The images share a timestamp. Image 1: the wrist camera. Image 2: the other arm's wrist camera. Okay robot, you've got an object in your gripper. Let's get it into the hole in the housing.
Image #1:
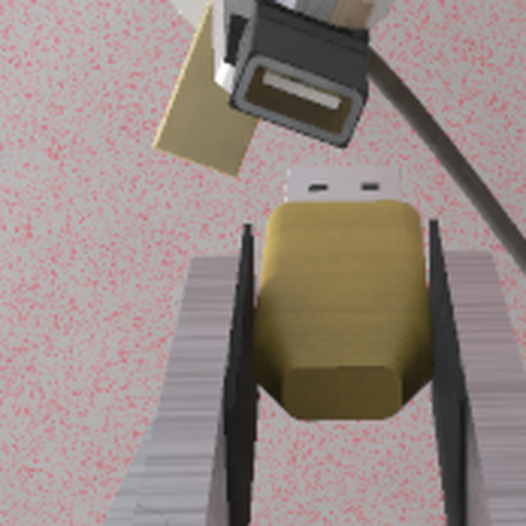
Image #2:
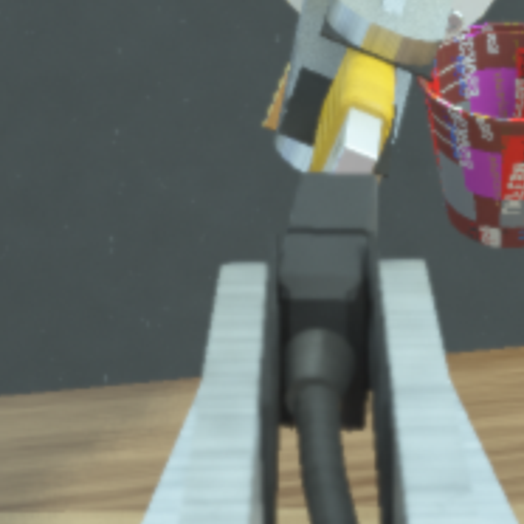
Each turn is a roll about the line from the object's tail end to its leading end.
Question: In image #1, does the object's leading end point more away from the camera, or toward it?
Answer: away
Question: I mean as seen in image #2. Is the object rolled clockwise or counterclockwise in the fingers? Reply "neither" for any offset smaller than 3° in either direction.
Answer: neither
